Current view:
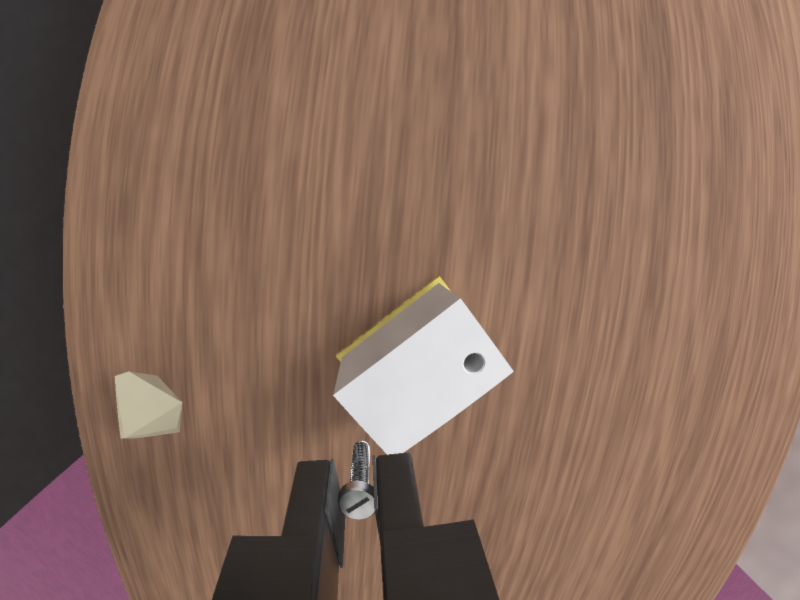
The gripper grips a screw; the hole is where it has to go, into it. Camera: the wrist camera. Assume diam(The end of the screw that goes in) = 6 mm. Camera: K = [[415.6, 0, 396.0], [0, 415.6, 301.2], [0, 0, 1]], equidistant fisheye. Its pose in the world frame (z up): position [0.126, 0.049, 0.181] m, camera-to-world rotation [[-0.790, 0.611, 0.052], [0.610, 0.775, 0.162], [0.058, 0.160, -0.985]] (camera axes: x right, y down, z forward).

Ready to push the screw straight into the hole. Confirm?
No. Swing the screw's tail end 2 deg away from the viewer, pivoting on its leading end. Move the screw 4.54 cm to the right and 2.05 cm toward the viewer. Then push it straight in.
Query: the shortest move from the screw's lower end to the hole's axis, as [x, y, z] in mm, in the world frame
[-49.8, -0.7, 0.0]
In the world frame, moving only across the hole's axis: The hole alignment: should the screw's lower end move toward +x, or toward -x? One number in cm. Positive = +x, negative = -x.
-4.98
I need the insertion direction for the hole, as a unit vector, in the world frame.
[0.00, 0.00, -1.00]
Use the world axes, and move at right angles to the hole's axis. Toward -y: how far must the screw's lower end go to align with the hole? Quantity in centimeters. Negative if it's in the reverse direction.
0.07
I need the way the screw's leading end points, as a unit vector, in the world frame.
[0.01, 0.04, -1.00]
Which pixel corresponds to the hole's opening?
(474, 363)
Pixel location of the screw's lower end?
(361, 447)
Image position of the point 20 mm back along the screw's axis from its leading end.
(359, 475)
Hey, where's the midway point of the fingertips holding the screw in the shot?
(358, 485)
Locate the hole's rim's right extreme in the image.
(483, 360)
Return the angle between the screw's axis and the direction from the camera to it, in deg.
27
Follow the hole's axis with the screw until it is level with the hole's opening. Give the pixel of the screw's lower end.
(361, 447)
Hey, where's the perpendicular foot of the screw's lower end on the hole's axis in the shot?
(474, 363)
